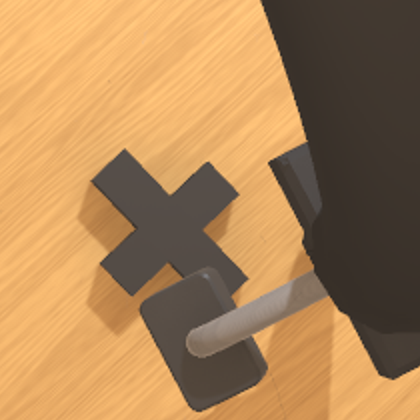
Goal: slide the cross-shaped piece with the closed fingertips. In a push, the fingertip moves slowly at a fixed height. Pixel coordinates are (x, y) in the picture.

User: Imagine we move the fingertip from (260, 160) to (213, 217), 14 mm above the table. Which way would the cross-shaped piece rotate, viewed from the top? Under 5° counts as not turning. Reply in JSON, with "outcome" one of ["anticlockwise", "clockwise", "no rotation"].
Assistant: {"outcome": "clockwise"}

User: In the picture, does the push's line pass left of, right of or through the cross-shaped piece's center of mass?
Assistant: Right of it

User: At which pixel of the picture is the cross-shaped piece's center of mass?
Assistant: (168, 229)

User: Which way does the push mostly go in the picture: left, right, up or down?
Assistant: down
